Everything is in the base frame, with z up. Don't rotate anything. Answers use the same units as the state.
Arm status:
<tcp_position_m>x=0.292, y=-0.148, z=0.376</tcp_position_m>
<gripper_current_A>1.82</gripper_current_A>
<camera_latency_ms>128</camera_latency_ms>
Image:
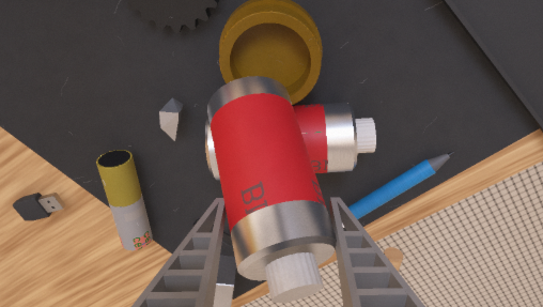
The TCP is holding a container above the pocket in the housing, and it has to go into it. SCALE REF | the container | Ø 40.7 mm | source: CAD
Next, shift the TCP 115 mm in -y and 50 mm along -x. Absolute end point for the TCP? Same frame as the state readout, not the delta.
x=0.242, y=-0.263, z=0.376
